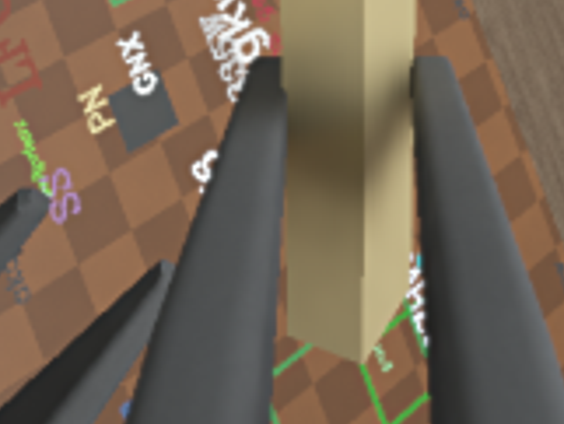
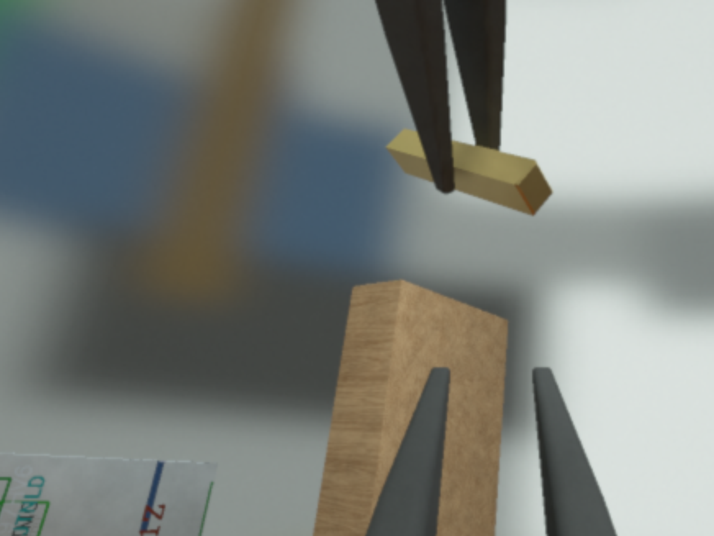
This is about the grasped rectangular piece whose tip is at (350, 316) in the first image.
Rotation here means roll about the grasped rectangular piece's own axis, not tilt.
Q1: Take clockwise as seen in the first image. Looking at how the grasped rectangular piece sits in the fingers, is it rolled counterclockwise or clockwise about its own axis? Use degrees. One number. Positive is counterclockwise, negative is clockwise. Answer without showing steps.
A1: -26
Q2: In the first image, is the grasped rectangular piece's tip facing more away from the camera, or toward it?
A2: away
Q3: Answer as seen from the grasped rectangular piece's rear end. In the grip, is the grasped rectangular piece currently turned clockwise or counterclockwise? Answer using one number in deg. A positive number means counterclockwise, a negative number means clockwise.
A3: -26
